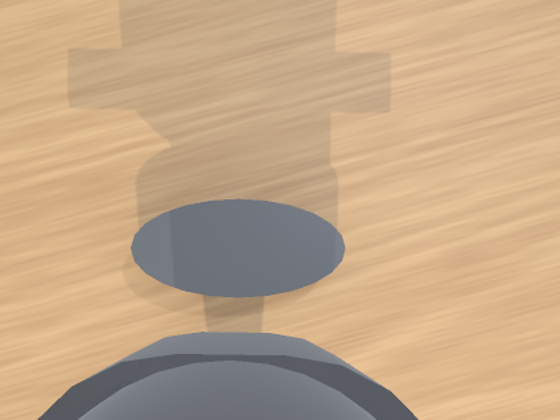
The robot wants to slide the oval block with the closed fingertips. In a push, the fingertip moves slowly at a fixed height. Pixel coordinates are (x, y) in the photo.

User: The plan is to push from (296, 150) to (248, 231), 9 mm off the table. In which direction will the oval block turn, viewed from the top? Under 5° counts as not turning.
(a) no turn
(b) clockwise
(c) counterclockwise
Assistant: a

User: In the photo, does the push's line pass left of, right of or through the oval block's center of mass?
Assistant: Through it

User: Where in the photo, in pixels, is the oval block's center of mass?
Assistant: (238, 250)

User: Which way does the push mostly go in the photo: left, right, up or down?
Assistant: down
